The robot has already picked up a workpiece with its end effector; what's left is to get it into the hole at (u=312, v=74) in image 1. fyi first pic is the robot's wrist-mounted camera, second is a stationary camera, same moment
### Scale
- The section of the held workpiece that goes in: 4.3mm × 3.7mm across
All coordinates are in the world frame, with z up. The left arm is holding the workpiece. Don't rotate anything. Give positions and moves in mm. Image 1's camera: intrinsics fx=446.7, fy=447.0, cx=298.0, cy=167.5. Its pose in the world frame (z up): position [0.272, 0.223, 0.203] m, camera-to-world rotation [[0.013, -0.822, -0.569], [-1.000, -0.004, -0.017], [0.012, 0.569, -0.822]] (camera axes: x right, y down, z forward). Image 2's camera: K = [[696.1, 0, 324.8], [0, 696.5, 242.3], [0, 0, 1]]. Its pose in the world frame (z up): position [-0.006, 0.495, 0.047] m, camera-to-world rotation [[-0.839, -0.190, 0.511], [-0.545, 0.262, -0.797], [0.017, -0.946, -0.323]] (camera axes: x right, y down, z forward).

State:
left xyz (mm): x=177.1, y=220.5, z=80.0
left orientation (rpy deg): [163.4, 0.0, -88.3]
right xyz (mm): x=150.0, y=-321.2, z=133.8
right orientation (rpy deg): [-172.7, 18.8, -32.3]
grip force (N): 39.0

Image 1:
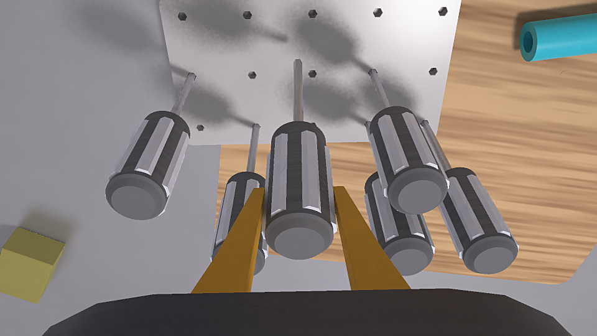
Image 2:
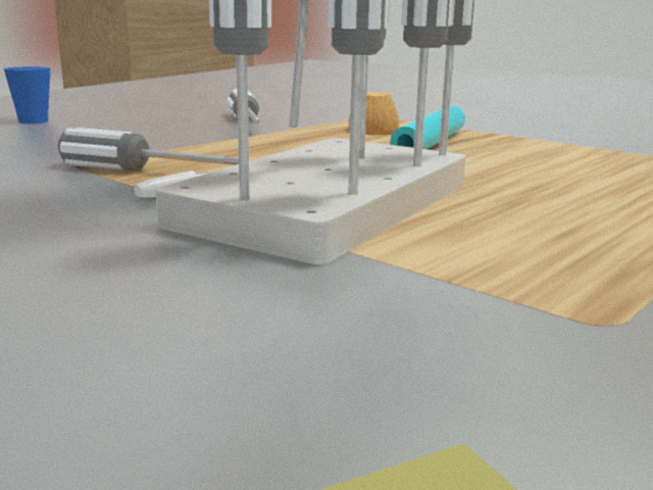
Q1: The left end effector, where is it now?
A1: x=177.1, y=220.5, z=80.0
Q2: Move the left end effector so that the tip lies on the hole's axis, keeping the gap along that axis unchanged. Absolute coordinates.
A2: x=162.2, y=212.0, z=80.0
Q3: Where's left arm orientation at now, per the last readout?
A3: [163.4, 0.0, -88.3]
